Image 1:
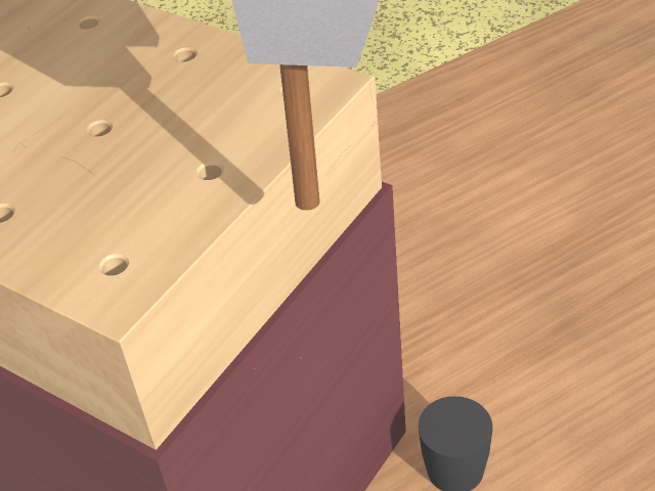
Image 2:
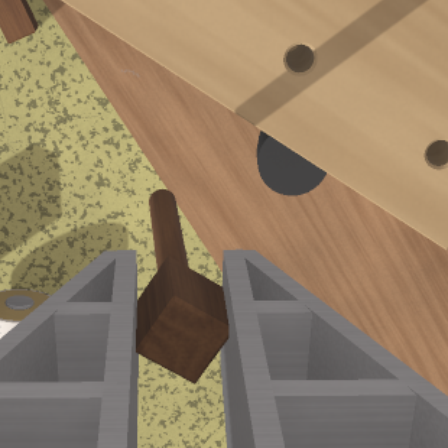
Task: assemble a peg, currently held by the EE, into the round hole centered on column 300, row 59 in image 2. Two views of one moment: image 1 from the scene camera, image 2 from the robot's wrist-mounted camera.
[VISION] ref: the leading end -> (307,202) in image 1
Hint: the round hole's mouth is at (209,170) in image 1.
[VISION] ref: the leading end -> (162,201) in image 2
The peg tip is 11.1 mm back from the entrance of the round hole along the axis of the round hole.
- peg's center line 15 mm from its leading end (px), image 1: (300,136)
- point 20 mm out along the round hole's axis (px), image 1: (193,93)
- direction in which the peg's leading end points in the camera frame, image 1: [0.07, 0.74, 0.67]
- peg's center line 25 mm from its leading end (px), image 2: (171,259)
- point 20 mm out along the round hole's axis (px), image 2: (316,84)
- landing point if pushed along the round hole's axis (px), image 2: (162,181)
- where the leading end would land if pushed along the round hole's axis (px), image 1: (313,245)

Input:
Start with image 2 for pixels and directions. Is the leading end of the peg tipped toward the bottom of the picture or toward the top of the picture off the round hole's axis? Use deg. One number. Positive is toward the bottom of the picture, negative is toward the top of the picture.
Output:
-1

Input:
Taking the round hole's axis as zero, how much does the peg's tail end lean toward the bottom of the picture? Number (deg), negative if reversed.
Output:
1

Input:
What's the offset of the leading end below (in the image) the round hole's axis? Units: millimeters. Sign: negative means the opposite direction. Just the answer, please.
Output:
21.6

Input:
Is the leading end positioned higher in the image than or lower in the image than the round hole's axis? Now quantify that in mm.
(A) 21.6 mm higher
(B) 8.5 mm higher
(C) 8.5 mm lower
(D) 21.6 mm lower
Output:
D

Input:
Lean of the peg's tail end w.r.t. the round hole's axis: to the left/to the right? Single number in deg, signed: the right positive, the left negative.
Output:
3
